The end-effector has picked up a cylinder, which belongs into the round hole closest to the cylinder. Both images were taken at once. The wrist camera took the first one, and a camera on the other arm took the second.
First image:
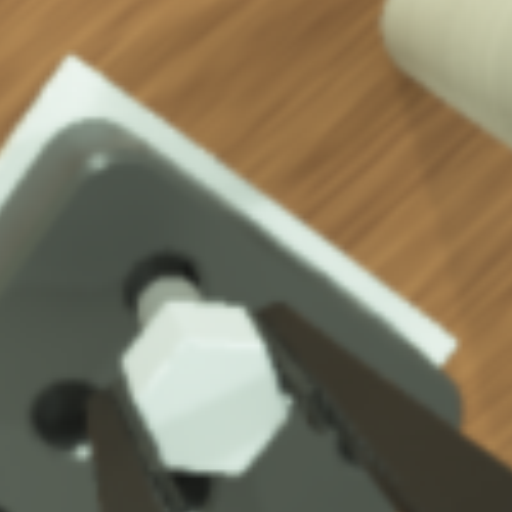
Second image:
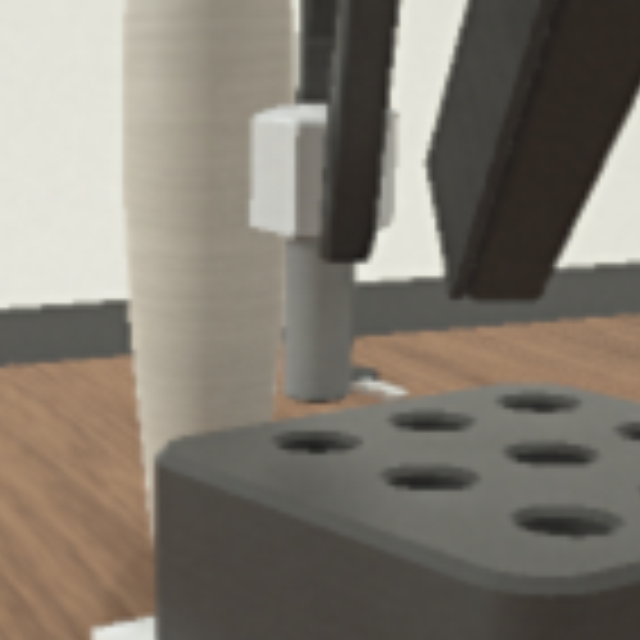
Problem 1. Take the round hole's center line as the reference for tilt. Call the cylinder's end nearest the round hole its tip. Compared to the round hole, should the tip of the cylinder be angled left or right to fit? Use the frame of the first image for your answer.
Left.
